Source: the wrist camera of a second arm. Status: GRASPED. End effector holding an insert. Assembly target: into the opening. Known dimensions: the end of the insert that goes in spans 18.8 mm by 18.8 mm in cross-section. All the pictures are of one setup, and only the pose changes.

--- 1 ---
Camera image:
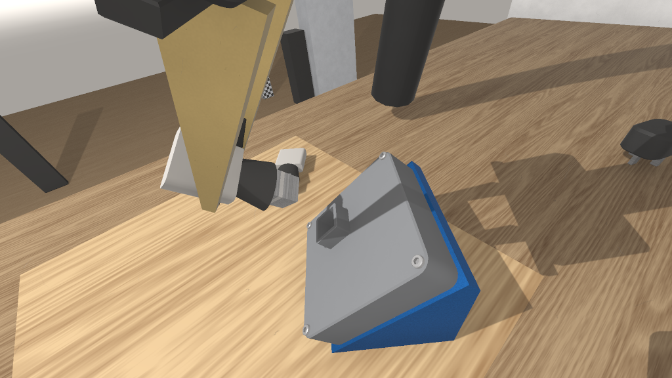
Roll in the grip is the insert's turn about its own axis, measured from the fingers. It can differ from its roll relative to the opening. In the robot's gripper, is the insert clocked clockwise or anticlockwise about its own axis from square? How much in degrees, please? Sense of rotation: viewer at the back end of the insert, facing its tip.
clockwise, 12°
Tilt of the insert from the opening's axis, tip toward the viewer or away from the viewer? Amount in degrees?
away, 11°
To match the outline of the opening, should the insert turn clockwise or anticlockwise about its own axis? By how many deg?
anticlockwise, 22°
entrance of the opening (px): (325, 222)
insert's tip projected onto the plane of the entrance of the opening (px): (325, 210)
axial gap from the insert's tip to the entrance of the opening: 3.15 cm

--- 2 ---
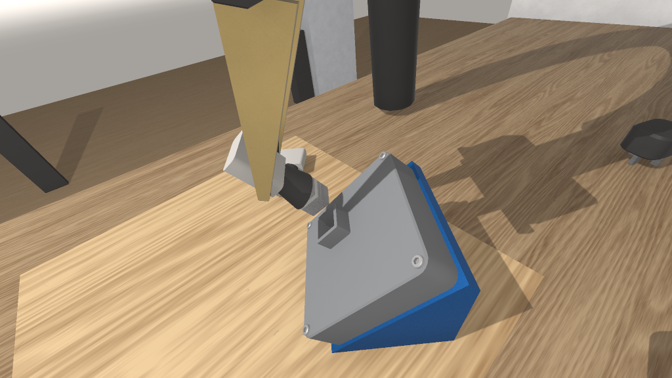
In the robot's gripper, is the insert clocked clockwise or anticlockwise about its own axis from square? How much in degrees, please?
0°
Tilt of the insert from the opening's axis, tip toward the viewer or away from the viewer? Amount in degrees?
away, 6°
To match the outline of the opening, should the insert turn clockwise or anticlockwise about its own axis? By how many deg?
0°
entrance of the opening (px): (325, 222)
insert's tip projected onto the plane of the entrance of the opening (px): (323, 203)
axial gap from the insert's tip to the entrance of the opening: 0.25 cm

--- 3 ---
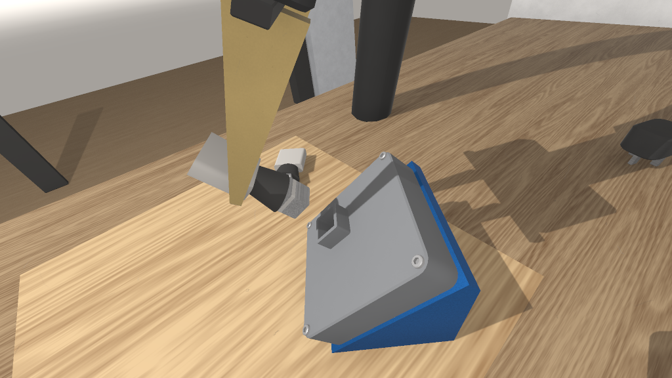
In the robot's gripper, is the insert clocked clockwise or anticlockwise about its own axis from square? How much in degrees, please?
0°
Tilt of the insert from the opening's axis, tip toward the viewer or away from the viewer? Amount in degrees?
0°
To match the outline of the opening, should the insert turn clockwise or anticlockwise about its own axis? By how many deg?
0°
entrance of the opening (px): (325, 222)
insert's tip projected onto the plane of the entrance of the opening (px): (321, 212)
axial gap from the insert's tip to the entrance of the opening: 1.81 cm

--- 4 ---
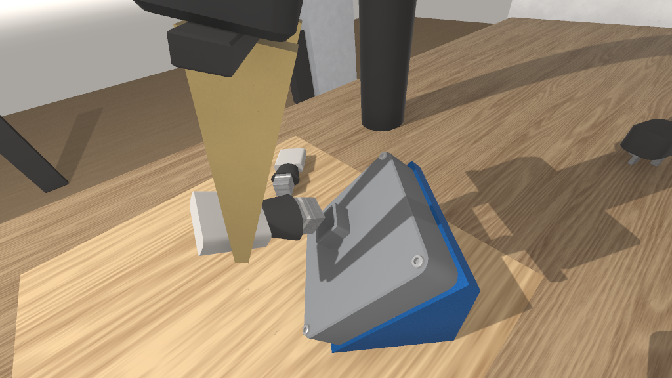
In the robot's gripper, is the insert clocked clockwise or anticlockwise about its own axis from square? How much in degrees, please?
clockwise, 2°
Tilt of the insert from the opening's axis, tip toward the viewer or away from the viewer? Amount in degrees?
away, 14°
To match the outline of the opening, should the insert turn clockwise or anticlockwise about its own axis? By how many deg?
clockwise, 2°
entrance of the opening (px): (325, 222)
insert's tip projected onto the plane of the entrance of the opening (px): (327, 221)
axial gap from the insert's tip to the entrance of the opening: 1.13 cm

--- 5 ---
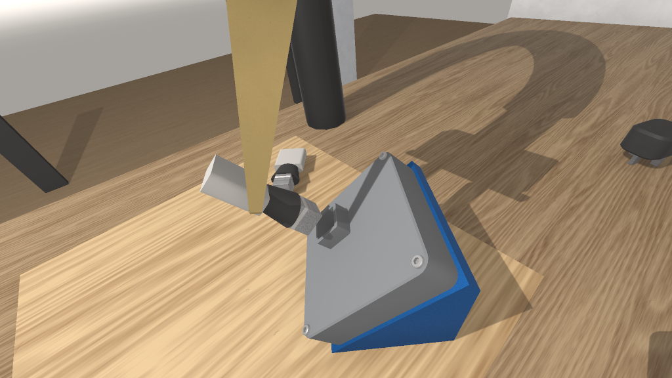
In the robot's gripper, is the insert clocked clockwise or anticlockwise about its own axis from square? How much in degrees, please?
clockwise, 8°
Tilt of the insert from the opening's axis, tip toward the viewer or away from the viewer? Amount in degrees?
away, 2°
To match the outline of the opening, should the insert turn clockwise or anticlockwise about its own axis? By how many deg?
clockwise, 21°
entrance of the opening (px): (325, 222)
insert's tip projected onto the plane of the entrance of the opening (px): (322, 223)
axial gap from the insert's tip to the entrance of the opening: 0.89 cm

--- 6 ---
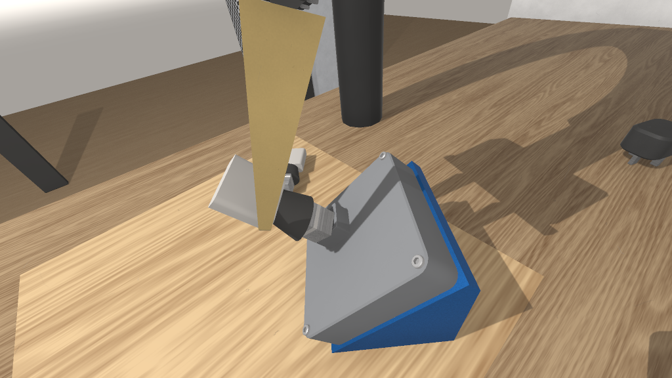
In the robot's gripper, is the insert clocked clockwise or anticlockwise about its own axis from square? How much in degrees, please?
clockwise, 29°
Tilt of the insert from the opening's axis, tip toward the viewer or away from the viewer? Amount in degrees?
0°
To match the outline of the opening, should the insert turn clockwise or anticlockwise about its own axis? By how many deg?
anticlockwise, 16°
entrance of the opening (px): (325, 222)
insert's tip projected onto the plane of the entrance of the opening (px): (325, 228)
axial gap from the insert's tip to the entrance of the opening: 0.01 cm

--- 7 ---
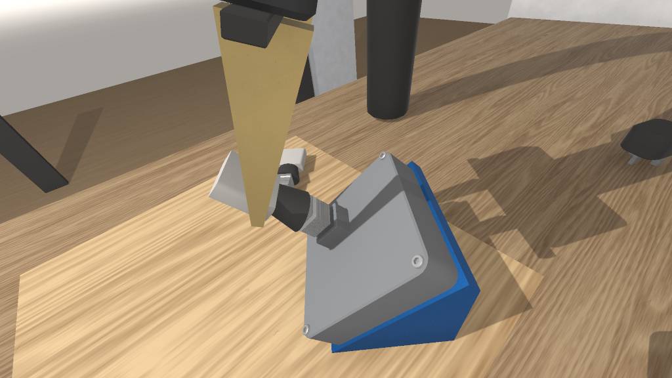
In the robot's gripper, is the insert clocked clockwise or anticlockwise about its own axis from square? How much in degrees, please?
0°
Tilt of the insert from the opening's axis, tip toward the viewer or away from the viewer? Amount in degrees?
0°
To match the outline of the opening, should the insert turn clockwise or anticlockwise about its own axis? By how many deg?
0°
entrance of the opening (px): (325, 222)
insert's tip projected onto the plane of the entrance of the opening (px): (325, 222)
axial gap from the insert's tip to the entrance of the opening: 0.29 cm

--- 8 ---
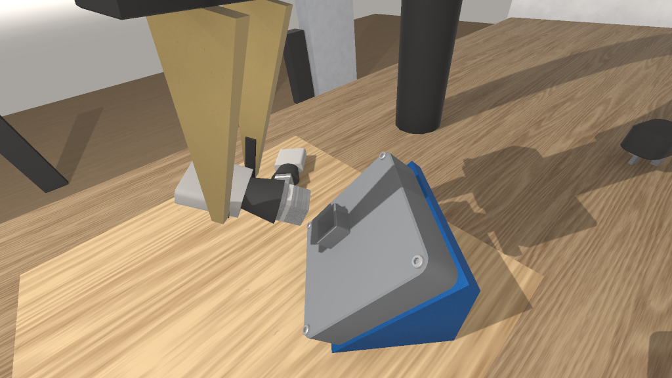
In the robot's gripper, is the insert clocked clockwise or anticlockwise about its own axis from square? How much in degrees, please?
clockwise, 3°
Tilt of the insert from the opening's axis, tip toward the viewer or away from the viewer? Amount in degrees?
toward, 12°
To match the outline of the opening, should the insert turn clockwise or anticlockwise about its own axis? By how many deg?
anticlockwise, 6°
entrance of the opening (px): (325, 222)
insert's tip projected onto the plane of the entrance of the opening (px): (328, 219)
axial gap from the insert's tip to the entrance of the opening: 2.07 cm
